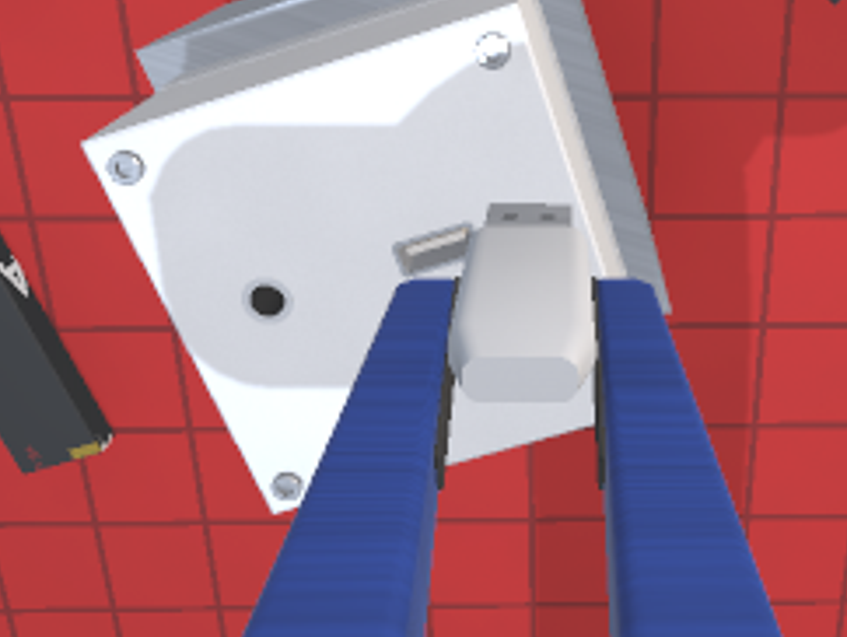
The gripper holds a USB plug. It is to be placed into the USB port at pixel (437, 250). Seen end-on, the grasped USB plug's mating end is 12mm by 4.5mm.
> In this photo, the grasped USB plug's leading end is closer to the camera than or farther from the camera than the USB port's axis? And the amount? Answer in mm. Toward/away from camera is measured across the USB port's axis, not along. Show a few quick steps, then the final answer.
Tip at (530, 217), USB port at (437, 250)
Gap along the axis ≈ 12.6 mm
Pushed straight in, it lands at (531, 188)
Its miss has a component of 76.7 px closer to the camera
Scale that way ≈ 5.86 px/mm
Offset = 76.7 / 5.86 = 13.1 mm
So: 13.1 mm closer
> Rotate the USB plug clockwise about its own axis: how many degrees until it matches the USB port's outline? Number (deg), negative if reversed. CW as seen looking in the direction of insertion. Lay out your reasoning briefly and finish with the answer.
Across its tip, its midline runs from (488, 217) to (571, 217)
Matched to the USB port, that would run from (490, 229) to (569, 205)
So it's rolled about 18° clockwise
So: -18
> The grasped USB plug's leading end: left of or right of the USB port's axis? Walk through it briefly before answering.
Tip at (530, 217), USB port at (437, 250)
Gap along the axis ≈ 12.6 mm
Pushed straight in, it lands at (531, 188)
Its miss has a component of 82.6 px right
Scale that way ≈ 6.33 px/mm
Offset = 82.6 / 6.33 = 13.0 mm
So: Right
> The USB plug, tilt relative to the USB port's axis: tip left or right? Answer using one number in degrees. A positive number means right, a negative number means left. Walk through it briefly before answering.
Tip at (530, 217)
30 mm back along its center line: (524, 308)
If it were straight, that would be at (524, 310)
The difference has a component of 0.8 px left
At about 8.57 px/mm, that's 0.8 / 8.57 = 0.1 mm
Its rear end leans asin(0.1 / 30) = 0° that way
So: 0
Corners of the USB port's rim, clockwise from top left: (395, 247), (468, 226), (478, 252), (406, 273)
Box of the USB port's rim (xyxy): [395, 226, 478, 273]
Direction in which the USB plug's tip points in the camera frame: [-0.02, -0.36, 0.93]
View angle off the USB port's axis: 24°
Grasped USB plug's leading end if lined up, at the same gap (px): (427, 283)
